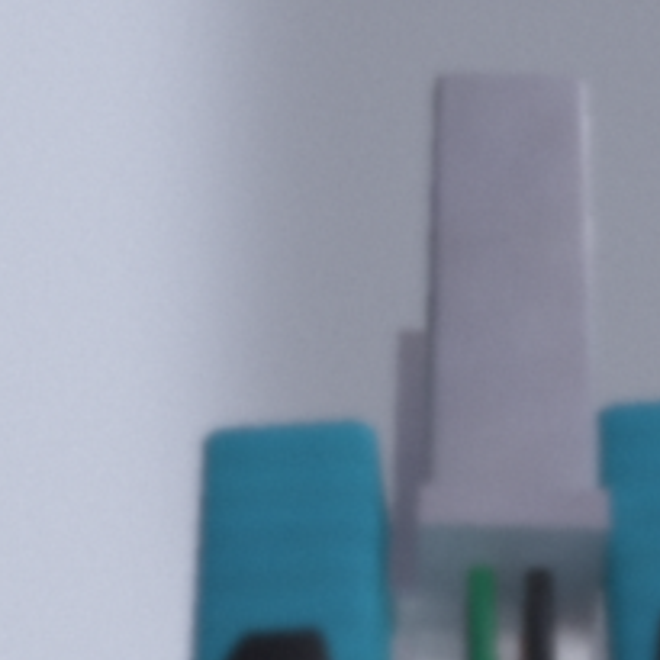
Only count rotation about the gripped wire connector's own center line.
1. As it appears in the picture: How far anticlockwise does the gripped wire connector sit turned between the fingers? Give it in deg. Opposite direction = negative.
-6
